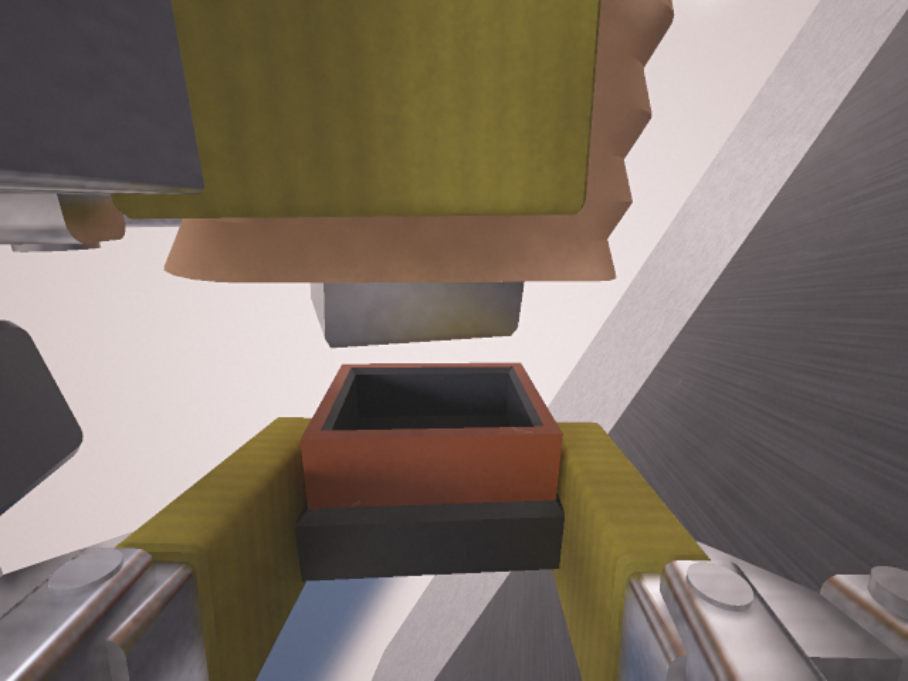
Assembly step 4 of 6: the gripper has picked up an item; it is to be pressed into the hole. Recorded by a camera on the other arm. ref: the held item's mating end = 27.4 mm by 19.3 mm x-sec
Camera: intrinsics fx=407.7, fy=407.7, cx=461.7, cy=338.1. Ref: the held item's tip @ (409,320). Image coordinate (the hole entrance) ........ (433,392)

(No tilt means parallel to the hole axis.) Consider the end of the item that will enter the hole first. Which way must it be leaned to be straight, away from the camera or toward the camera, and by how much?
Toward the camera, 2°
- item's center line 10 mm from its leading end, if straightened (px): (408,256)
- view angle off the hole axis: 65 degrees
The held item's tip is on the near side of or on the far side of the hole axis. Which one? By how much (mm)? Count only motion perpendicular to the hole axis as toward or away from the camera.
0.4 mm to the far side
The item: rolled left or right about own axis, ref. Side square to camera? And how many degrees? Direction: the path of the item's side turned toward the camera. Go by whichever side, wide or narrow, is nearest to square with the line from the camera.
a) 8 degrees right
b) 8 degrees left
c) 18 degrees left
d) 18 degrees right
d
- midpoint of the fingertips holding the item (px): (489,124)
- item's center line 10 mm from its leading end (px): (412,256)
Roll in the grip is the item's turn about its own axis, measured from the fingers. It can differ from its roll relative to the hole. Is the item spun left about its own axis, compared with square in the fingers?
no
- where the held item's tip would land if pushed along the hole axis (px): (411,392)
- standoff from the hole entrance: 12.2 mm
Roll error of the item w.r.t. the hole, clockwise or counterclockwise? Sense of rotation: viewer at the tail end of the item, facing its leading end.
counterclockwise
